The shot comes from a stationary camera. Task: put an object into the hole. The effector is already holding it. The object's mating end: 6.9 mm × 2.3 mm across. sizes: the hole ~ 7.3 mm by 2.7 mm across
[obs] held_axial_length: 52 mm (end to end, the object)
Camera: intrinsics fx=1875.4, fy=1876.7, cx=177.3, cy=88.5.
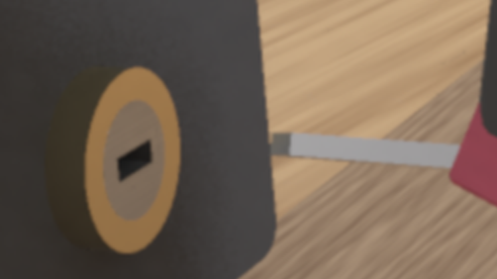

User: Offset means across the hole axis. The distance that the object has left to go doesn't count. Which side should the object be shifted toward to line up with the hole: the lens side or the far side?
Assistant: the lens side

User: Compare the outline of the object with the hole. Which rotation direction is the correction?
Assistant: Counterclockwise

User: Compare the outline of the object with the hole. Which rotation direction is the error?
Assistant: Clockwise

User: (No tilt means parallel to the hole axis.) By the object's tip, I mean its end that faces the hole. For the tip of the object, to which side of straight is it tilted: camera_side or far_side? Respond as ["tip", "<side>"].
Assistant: ["tip", "camera_side"]

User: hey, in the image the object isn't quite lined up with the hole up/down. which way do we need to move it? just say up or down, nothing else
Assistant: down

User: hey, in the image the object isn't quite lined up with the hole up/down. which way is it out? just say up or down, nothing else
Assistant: up

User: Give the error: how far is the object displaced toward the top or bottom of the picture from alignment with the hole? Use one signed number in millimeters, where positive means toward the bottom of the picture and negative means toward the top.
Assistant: -2.7 mm
